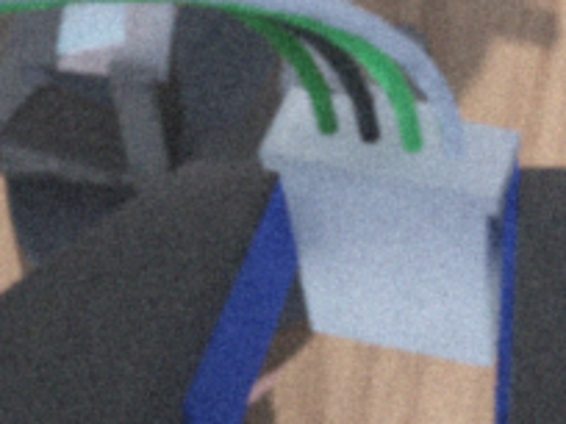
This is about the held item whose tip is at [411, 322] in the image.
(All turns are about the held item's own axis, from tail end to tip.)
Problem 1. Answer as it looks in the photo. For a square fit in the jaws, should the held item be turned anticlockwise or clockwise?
anticlockwise
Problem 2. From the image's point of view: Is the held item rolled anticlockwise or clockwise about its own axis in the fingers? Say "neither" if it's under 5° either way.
clockwise
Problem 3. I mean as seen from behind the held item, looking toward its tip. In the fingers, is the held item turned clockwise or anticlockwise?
clockwise
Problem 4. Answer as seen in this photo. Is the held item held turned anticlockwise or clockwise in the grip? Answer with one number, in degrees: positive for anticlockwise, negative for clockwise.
-13
